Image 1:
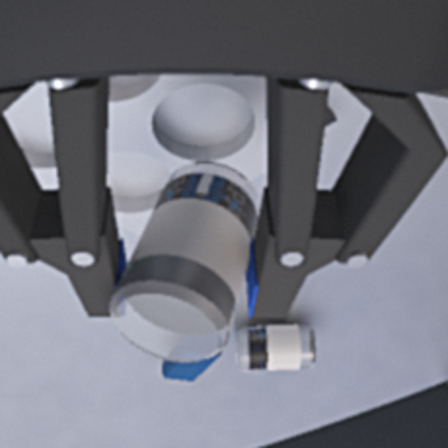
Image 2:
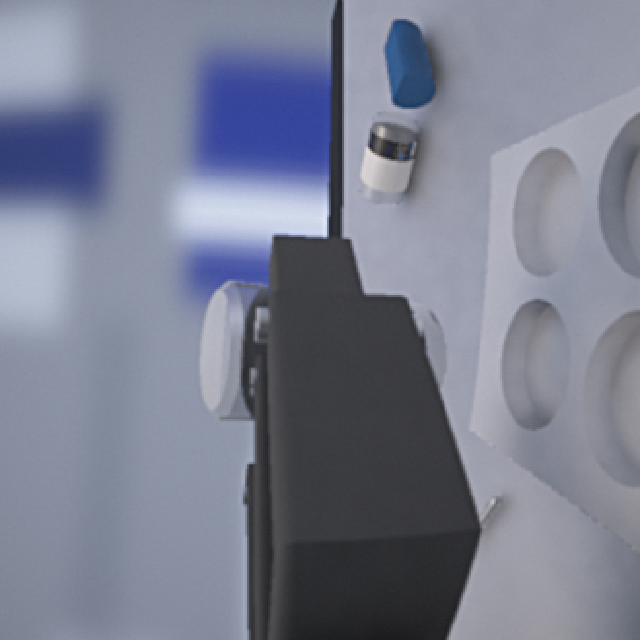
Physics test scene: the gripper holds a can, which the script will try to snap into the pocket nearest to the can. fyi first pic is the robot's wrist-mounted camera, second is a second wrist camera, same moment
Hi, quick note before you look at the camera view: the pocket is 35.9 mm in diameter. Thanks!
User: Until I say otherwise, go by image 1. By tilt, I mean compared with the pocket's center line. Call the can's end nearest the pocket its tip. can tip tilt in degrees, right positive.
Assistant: 14
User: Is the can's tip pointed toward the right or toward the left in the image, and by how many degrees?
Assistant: Toward the right, 14°
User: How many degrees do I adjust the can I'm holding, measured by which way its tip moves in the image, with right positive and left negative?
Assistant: -14°
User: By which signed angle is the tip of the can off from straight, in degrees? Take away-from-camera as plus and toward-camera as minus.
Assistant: +11°
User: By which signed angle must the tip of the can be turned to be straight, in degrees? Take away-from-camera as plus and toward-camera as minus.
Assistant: -11°
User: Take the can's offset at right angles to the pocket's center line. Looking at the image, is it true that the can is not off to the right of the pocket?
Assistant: No
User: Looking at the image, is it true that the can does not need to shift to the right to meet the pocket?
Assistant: Yes
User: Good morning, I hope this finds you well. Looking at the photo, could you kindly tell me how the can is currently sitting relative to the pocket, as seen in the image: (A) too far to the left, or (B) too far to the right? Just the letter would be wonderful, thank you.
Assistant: B
